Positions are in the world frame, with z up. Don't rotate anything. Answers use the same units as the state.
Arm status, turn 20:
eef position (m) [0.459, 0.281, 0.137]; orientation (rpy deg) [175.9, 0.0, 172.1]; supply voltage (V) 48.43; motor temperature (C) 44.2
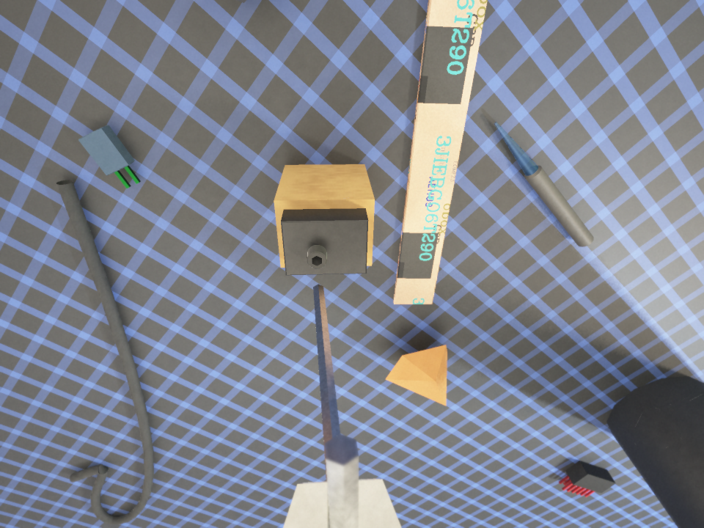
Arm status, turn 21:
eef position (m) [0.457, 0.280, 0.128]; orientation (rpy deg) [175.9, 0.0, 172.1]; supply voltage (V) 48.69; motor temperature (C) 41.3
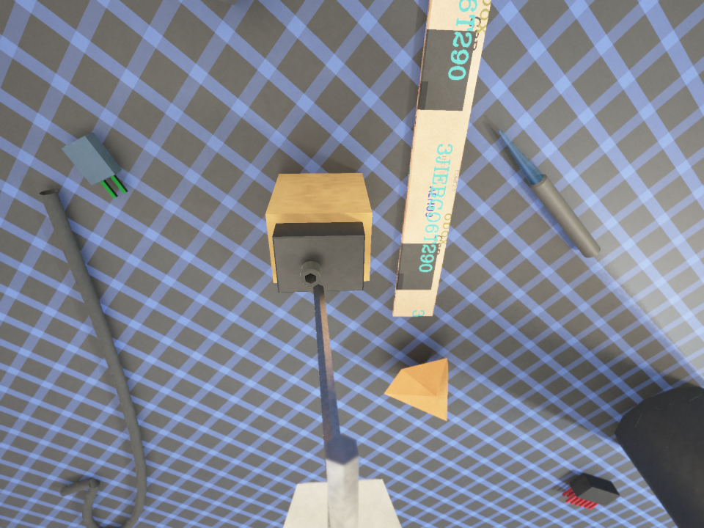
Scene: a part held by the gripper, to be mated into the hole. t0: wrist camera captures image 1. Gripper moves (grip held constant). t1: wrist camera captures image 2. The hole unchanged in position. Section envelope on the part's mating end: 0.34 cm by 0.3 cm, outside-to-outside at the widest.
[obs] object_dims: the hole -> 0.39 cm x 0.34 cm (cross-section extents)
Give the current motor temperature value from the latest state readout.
41.3 C
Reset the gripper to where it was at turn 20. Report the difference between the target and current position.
[0.002, 0.001, 0.009]
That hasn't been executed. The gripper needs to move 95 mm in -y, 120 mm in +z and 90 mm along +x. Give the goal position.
[0.547, 0.185, 0.248]
